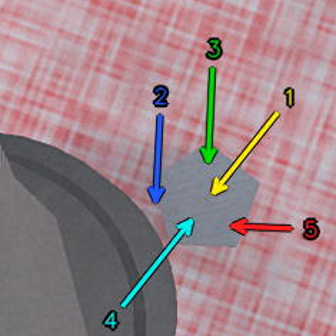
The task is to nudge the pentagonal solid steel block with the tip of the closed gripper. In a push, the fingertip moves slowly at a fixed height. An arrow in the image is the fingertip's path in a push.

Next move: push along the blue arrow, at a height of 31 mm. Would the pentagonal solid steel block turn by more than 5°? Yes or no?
Yes
